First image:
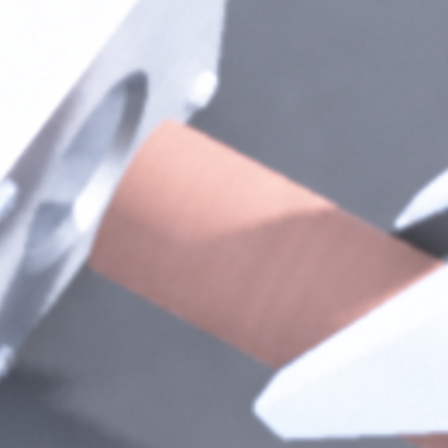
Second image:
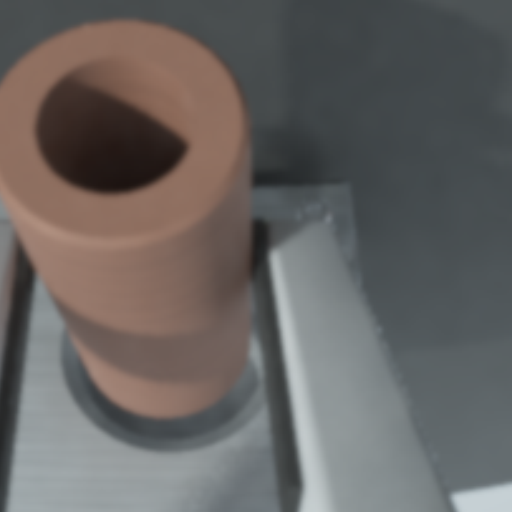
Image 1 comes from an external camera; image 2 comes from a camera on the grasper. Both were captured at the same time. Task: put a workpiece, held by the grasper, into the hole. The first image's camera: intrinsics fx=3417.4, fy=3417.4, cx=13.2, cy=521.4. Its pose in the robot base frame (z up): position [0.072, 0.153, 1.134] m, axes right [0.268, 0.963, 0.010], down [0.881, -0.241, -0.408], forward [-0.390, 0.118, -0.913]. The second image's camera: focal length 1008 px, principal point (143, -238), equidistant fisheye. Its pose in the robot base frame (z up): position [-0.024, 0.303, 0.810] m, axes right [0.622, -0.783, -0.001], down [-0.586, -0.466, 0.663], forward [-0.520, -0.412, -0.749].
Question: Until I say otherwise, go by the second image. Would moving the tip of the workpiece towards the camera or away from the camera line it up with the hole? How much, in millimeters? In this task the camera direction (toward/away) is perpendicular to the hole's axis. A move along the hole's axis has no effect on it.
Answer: 0 mm
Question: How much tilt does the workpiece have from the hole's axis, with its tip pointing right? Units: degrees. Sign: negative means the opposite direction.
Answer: 2.3
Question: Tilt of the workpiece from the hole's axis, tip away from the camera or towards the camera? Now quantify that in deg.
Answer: towards, 1.8°
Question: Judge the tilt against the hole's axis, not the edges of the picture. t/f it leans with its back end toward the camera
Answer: false
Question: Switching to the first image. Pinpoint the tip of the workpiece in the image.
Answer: (130, 193)
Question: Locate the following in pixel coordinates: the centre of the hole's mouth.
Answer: (86, 172)
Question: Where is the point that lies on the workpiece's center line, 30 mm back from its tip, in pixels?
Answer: (349, 311)
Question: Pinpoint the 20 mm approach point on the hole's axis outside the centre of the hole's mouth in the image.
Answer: (227, 253)
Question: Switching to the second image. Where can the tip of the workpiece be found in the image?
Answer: (166, 339)
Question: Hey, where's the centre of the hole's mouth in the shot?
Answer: (171, 349)
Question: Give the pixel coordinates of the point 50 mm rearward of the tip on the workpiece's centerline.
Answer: (122, 156)
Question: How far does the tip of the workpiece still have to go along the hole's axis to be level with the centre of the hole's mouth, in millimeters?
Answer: 6 mm
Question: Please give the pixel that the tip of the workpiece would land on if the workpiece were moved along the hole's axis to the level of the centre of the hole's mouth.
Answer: (168, 351)
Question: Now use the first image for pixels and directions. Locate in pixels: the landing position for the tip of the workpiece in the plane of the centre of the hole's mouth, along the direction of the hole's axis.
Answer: (88, 169)
